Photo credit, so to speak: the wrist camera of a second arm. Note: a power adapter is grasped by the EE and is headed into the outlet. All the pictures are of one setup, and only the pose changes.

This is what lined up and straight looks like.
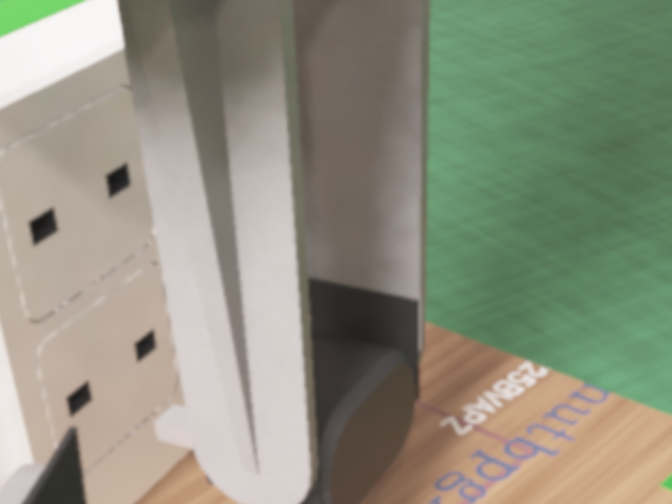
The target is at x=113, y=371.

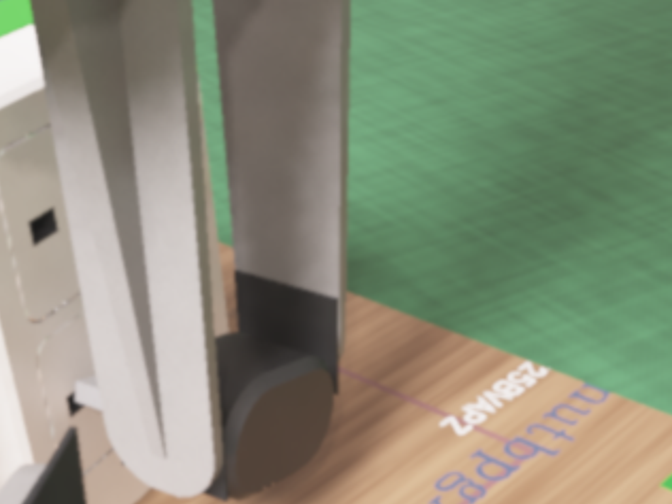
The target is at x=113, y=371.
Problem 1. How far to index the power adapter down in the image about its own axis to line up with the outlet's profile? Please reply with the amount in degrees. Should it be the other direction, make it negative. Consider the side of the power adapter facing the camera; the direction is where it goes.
17
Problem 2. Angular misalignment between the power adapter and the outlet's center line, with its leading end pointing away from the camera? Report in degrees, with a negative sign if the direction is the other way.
0
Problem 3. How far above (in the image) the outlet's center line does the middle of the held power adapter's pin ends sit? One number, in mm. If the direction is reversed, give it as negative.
0
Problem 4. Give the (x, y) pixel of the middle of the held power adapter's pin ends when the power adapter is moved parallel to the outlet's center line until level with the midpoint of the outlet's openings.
x=113, y=373

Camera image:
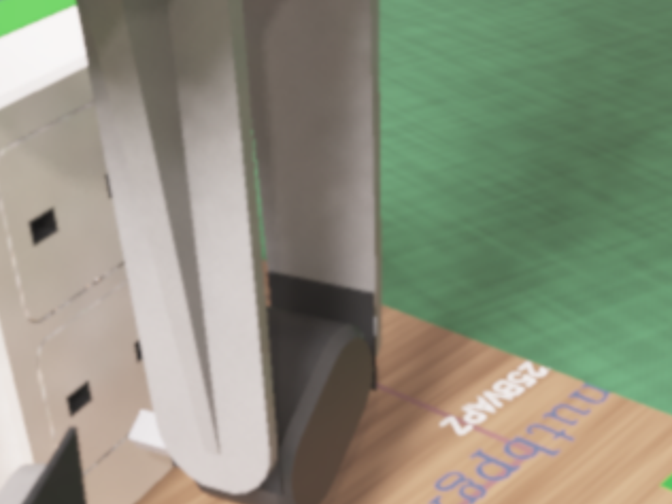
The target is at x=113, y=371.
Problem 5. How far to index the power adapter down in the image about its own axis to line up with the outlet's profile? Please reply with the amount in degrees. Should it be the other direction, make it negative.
-31
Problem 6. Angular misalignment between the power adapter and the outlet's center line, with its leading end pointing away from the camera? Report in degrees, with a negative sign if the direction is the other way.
0
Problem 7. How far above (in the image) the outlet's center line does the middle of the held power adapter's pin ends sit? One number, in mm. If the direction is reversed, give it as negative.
1
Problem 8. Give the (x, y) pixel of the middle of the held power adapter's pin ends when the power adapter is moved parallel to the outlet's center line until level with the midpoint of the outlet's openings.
x=122, y=370

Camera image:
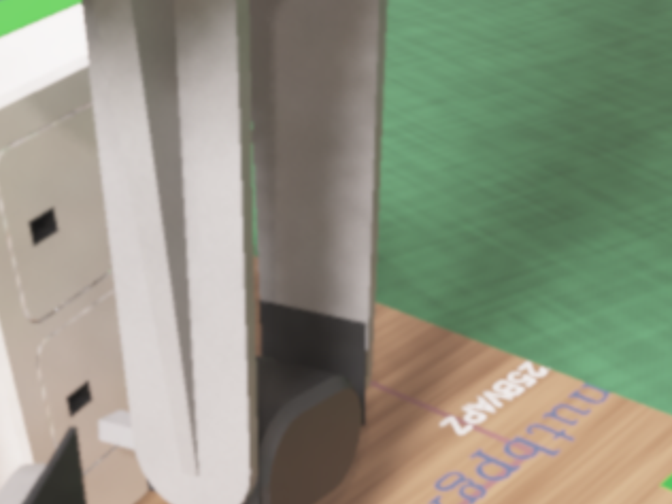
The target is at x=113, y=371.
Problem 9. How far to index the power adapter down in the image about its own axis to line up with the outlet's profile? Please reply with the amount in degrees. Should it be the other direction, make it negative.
14
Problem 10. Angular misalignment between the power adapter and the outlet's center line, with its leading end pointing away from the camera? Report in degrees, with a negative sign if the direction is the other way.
0
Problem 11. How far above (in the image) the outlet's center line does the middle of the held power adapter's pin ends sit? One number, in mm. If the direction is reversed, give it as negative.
-5
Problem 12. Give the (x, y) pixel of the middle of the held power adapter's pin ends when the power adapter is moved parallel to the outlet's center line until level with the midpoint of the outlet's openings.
x=100, y=396

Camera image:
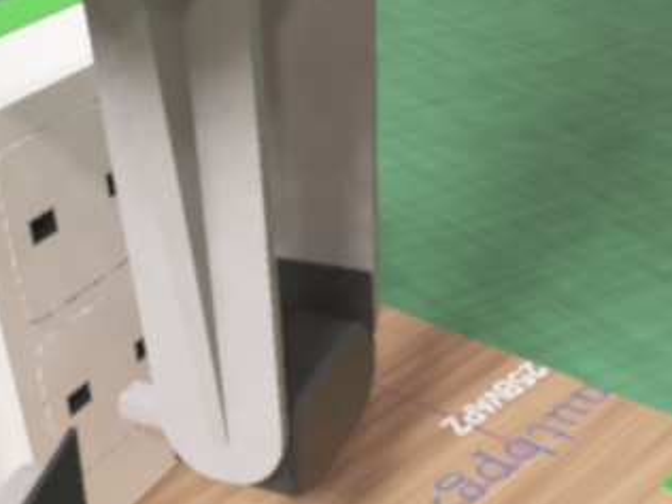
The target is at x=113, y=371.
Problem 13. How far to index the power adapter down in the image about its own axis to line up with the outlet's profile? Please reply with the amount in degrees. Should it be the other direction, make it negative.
-6
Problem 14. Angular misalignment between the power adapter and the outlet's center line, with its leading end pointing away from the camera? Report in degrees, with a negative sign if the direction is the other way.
-5
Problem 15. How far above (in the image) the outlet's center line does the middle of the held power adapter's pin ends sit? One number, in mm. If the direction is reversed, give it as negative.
3
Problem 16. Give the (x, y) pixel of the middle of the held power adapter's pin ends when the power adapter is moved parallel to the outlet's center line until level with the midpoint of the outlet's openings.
x=111, y=353

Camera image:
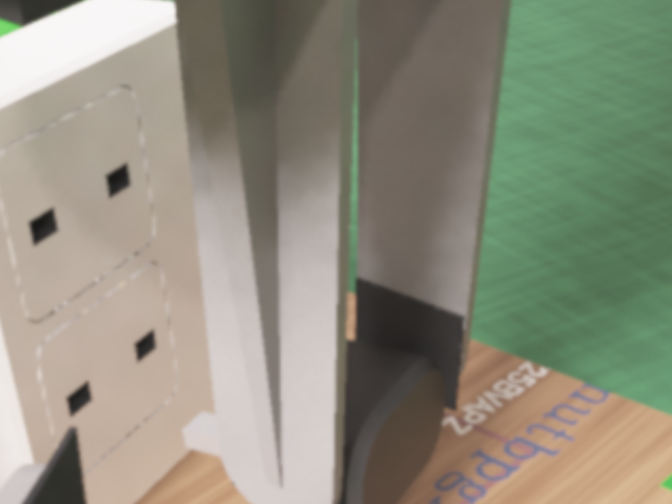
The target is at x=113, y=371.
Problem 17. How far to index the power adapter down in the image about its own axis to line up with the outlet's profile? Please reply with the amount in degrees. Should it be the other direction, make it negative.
0
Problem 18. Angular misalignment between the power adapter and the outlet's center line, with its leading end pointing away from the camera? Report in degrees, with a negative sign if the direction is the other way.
0
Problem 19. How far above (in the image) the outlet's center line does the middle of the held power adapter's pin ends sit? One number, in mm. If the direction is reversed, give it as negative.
0
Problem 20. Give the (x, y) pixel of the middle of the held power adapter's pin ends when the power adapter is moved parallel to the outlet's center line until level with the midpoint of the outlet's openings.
x=114, y=371

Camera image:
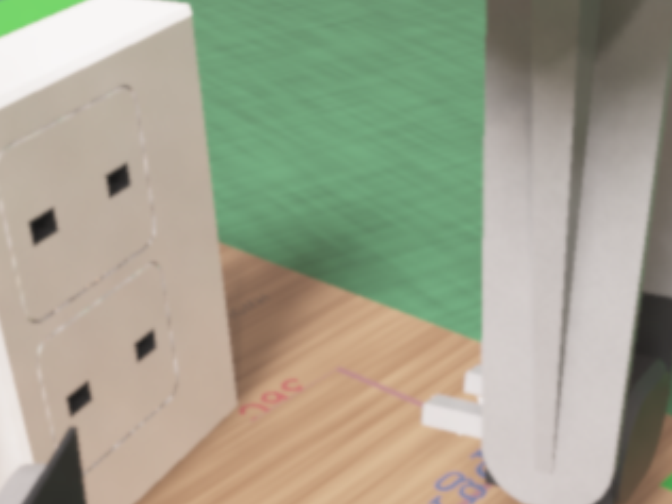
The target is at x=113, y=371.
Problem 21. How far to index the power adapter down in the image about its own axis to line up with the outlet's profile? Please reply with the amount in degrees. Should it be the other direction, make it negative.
14
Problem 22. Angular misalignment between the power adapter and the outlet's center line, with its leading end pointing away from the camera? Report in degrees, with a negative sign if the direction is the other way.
-1
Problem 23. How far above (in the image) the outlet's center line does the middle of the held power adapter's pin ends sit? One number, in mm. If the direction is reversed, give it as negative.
11
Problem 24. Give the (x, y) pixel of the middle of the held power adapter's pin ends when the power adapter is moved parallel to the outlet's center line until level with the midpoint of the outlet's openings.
x=169, y=327

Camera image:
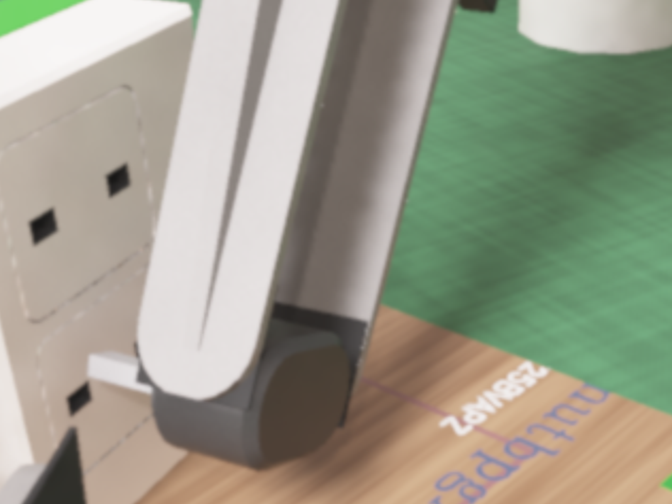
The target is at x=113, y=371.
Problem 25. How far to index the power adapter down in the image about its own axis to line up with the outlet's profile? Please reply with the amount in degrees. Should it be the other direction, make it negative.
23
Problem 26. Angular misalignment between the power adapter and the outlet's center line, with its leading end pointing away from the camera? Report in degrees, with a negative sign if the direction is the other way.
-1
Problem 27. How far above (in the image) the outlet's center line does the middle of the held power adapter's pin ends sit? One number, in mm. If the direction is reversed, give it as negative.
4
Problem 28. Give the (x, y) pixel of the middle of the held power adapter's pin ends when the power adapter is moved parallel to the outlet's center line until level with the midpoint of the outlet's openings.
x=109, y=351
